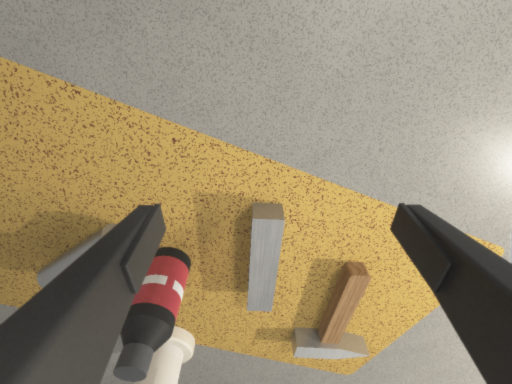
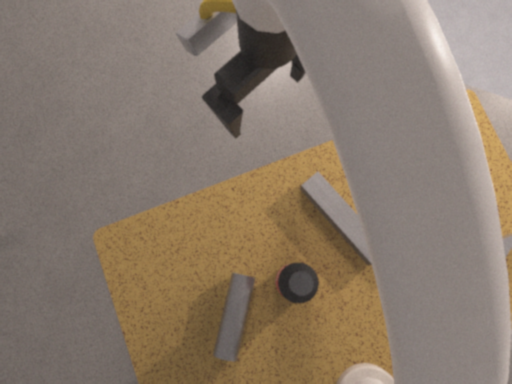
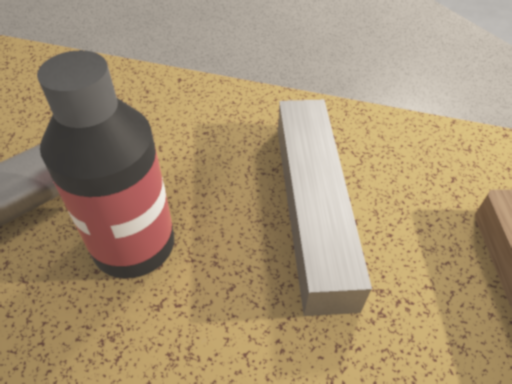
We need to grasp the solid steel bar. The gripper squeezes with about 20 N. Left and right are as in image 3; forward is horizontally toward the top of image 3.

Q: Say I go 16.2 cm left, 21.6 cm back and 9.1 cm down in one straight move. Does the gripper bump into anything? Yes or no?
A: Yes
